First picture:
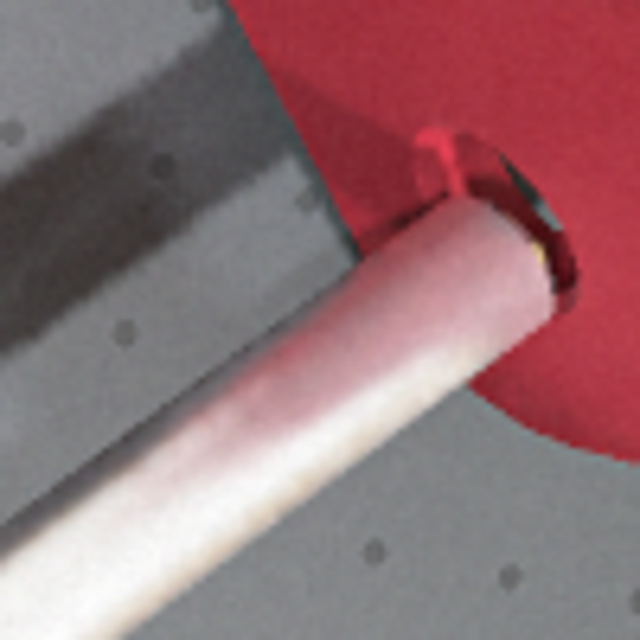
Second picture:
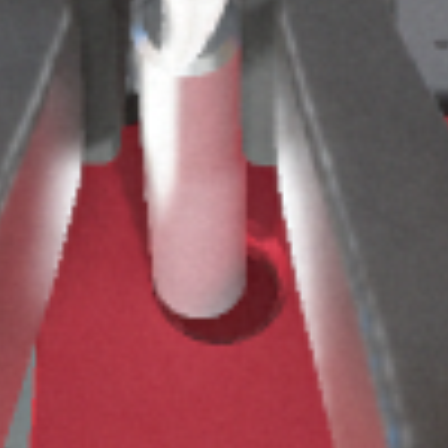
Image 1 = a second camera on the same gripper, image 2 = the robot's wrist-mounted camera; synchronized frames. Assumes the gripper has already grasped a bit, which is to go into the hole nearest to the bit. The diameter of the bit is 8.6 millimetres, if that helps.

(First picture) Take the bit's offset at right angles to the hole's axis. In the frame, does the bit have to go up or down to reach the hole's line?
It has to go up in the frame.
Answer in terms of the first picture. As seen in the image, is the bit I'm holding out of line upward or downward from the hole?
downward
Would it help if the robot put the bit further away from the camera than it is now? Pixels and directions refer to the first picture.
No
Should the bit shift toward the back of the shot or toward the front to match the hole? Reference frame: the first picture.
Toward the front
